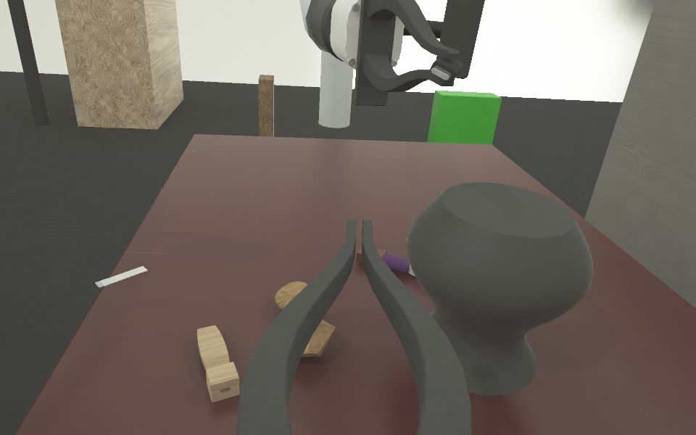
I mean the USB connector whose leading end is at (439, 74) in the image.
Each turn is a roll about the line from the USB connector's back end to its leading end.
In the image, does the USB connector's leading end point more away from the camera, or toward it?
Toward

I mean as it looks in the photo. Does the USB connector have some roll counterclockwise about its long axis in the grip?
No

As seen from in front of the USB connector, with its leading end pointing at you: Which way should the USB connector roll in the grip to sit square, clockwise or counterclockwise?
Counterclockwise

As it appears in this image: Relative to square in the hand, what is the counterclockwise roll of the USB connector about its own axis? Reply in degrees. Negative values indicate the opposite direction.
-20
